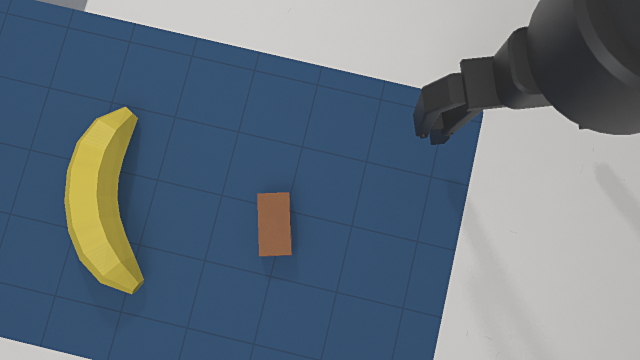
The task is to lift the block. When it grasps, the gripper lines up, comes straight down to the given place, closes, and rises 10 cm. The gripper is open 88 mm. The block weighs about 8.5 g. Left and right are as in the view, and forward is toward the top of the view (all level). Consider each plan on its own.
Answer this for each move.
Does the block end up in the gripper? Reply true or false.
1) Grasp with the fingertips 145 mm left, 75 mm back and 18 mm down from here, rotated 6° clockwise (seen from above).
true
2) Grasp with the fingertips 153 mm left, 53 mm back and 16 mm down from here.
true
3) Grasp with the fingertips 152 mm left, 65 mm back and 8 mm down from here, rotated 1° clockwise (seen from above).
false
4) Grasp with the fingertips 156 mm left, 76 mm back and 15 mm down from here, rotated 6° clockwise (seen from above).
true
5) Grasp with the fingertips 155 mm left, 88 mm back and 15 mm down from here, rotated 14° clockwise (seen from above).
false
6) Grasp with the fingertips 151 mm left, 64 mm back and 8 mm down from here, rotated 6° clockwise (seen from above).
false
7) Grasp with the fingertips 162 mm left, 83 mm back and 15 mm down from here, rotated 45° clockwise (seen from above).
false
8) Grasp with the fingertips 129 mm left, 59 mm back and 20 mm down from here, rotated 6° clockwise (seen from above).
true
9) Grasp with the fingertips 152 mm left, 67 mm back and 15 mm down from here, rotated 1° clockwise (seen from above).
true
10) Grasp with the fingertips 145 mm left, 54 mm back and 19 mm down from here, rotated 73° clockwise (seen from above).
false
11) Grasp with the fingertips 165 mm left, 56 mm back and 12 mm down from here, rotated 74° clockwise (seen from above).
false
